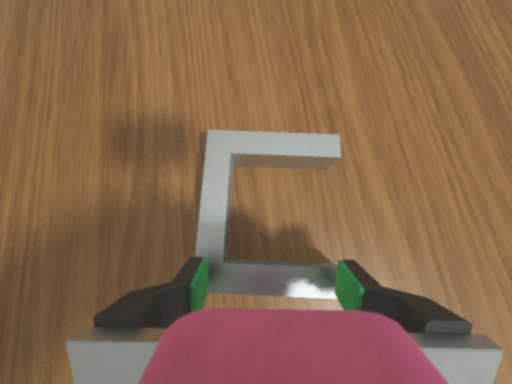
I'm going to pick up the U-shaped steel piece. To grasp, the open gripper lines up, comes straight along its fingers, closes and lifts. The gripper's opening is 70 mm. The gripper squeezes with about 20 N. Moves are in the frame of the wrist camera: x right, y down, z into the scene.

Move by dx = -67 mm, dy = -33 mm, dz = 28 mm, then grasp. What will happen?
A finger hits the U-shaped steel piece on the way in.

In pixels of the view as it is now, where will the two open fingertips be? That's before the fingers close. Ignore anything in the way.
[121, 209] and [222, 211]

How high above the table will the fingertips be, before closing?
15 mm
